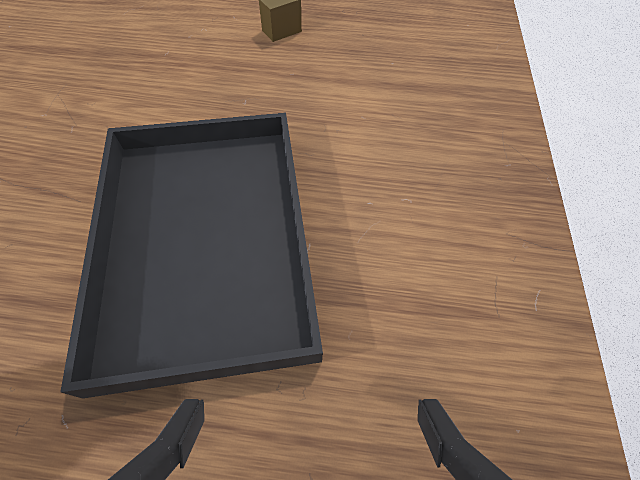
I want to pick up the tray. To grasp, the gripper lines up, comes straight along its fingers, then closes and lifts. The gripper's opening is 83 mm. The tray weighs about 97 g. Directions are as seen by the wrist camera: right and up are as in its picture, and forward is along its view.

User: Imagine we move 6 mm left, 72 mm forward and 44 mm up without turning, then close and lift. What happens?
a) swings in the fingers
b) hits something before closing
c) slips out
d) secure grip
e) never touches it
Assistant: d
